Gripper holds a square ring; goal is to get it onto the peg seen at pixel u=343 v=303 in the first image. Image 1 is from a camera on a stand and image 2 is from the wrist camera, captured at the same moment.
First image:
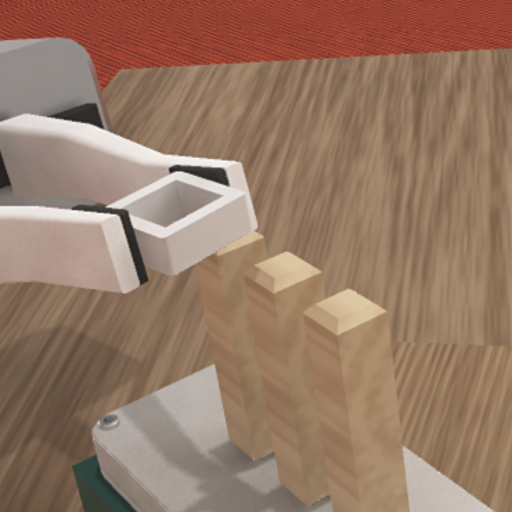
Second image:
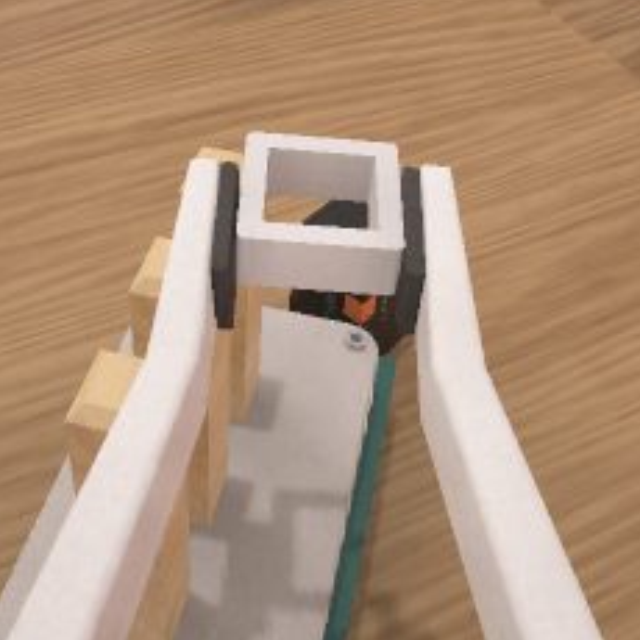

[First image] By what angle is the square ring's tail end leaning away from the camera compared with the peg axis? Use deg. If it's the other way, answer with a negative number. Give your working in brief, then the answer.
If it were straight, the square ring would be seen about 64° from end-on
It's seen about 63° from end-on
Its tail end leans 64 - 63 = 1° towards the camera, so its lower end points away from the camera
So: -1
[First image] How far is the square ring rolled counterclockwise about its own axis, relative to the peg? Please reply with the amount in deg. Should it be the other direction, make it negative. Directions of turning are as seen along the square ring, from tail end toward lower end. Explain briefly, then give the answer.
Across its lower end, its midline runs from (137, 264) to (219, 218)
Matched to the peg, that would run from (131, 261) to (225, 221)
So it's rolled about 11° counterclockwise
So: 11
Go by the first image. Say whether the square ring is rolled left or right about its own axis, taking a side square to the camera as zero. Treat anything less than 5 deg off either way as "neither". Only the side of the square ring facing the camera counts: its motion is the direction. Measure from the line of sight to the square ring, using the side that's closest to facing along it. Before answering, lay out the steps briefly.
Across its lower end, its midline runs from (137, 264) to (219, 218)
Square to the camera, that would run from (126, 252) to (232, 228)
So it's rolled about 34° right
So: Right
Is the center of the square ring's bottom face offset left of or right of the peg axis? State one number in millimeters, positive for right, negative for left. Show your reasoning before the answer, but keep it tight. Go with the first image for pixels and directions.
Lower end at (179, 240), peg at (343, 303)
Gap along the axis ≈ 13.2 mm
Pushed straight on, it lands at (191, 296)
Its miss has a component of 149.3 px left
Scale that way ≈ 4.97 px/mm
Offset = 149.3 / 4.97 = 30.0 mm
So: -30.0
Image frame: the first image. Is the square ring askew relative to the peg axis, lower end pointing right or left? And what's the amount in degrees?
2 deg right
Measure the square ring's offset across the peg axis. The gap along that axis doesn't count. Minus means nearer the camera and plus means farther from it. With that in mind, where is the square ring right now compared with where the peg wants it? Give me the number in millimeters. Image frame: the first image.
+13.6 mm
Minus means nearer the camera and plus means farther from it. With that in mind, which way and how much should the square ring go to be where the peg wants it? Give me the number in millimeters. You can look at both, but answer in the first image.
-13.6 mm
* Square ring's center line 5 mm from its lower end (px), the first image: (174, 218)
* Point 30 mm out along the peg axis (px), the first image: (325, 169)
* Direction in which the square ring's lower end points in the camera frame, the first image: [0.08, 0.88, 0.47]
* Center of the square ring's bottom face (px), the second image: (315, 234)
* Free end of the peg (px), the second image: (224, 166)
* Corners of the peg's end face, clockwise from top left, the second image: (208, 147), (254, 156), (241, 186), (193, 177)
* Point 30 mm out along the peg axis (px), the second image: (226, 14)
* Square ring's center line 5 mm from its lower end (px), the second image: (319, 207)
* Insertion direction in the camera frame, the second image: [-0.06, 0.80, 0.59]
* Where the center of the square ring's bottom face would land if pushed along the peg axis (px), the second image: (310, 300)
